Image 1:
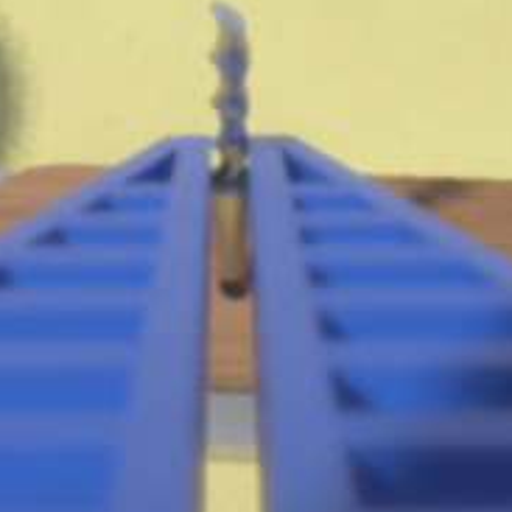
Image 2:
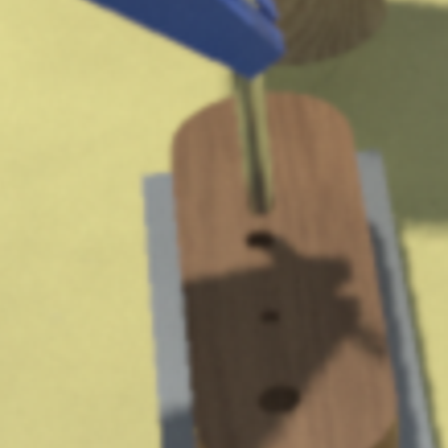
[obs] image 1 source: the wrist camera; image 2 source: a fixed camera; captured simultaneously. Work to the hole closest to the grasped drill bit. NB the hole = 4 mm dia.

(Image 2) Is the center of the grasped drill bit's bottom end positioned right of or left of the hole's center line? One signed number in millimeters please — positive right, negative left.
0
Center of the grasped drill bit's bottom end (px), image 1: (230, 266)
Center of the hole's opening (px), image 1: (236, 282)
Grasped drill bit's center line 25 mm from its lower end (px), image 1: (229, 190)
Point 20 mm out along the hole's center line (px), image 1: (236, 226)
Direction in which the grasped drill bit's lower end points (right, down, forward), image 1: [0.02, 0.52, 0.85]
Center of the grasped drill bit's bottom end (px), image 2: (261, 209)
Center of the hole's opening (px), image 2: (260, 239)
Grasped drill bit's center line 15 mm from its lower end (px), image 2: (252, 118)
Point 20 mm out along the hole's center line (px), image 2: (248, 118)
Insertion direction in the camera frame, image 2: [-0.04, 0.82, 0.57]
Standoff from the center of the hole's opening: 4 mm
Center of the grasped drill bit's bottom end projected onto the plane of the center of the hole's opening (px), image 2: (263, 235)
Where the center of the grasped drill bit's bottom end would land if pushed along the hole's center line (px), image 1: (230, 278)
